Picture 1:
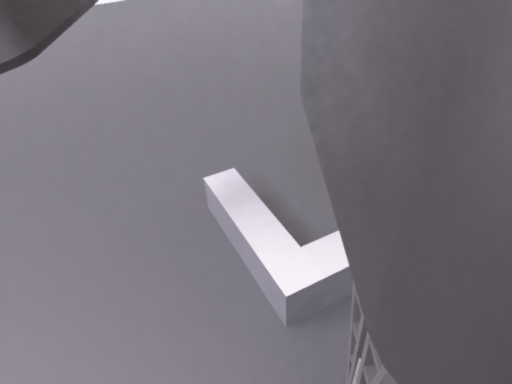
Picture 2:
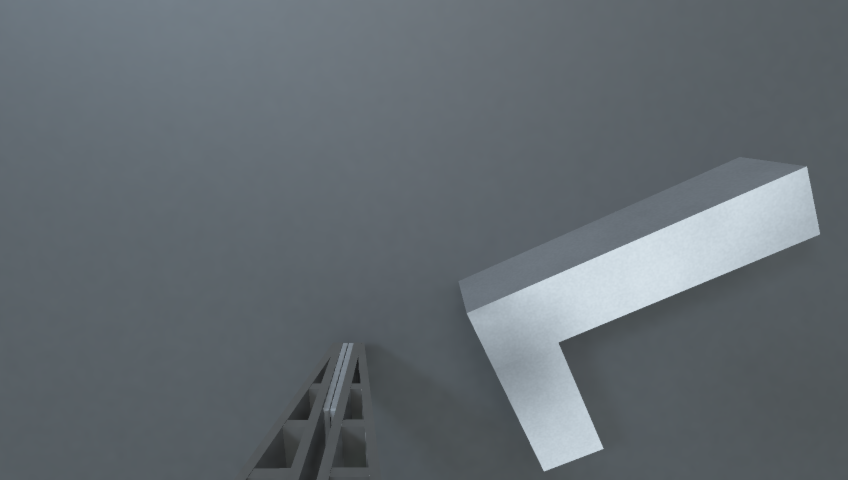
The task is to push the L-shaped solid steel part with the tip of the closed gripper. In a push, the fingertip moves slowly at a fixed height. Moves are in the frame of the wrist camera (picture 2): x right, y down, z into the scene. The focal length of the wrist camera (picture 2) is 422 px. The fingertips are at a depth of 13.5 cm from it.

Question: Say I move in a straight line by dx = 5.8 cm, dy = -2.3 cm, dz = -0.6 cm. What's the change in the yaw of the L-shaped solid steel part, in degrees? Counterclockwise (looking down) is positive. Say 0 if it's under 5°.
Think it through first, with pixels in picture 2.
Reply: The push goes from [349, 358] to [536, 286].
In picture 2, it goes mostly right.
The center of mass is at [593, 301]. Projected to the push's height, it's at [585, 292].
The push's line passes above the center of mass.
Pushing right, above the center of mass, turns it clockwise.
Answer: -14
